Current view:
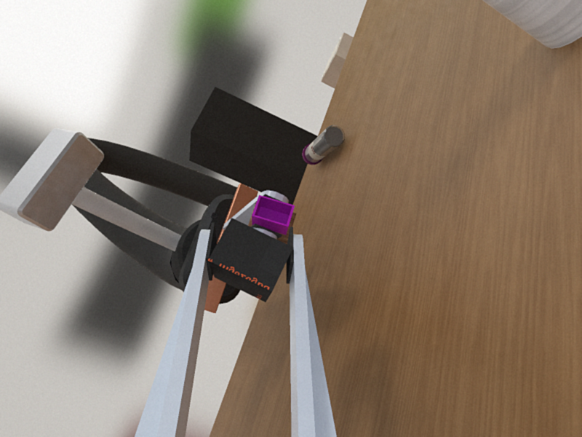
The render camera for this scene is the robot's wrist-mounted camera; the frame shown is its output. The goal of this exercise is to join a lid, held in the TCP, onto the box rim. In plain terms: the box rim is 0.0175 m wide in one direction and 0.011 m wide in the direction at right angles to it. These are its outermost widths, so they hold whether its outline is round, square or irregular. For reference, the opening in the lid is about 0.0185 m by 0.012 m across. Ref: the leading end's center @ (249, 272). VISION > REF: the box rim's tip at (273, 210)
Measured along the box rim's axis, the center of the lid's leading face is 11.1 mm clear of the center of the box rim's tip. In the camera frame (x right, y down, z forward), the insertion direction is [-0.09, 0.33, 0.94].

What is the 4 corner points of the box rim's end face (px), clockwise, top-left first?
(259, 194), (294, 205), (288, 226), (251, 215)

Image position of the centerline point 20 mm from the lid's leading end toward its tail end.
(250, 260)

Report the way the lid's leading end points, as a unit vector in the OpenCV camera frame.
[-0.13, 0.32, 0.94]

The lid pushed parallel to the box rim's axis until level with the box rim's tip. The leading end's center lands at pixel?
(249, 277)

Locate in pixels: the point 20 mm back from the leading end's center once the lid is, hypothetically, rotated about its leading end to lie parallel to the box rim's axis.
(248, 260)

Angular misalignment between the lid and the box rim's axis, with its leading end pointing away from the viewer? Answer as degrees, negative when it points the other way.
0

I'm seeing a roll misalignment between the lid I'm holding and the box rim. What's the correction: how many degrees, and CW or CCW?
9° CCW

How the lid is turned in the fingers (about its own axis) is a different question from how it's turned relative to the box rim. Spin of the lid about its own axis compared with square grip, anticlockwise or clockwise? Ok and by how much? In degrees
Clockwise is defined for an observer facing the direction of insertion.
23 deg clockwise

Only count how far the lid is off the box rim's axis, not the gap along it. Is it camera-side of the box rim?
Yes.

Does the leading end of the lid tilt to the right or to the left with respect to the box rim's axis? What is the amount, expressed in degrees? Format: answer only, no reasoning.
2 deg left
